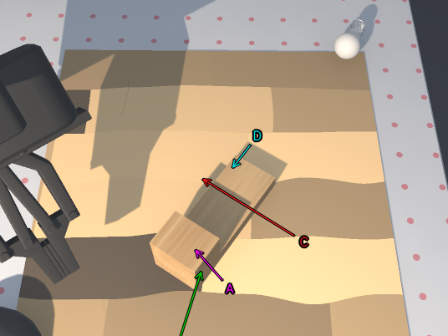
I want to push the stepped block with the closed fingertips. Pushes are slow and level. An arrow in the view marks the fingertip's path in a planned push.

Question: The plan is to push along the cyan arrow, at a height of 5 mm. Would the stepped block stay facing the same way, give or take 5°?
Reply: Yes.
